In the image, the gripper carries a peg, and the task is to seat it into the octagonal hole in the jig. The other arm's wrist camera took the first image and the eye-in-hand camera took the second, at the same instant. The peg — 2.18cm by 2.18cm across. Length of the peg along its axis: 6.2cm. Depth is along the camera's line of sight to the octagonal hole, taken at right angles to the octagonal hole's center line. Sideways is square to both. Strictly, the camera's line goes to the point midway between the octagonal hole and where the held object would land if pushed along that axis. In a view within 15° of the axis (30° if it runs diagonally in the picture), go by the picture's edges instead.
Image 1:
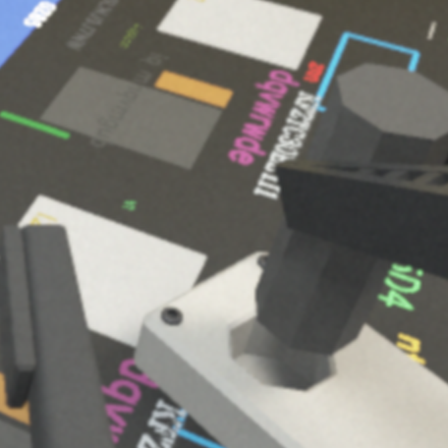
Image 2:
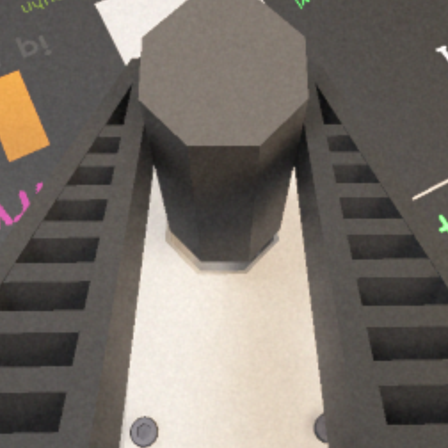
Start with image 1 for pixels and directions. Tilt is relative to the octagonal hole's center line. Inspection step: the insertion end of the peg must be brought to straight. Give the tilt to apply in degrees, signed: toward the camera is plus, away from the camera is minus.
2°
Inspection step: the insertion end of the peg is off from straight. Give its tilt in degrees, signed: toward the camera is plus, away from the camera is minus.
-2°
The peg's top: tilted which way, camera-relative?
Toward the camera.
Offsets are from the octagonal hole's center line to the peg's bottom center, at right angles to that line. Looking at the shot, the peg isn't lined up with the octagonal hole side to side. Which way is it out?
Right
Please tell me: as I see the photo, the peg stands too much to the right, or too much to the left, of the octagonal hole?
Too much to the right
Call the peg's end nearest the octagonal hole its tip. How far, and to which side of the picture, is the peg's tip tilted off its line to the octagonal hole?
3° to the left
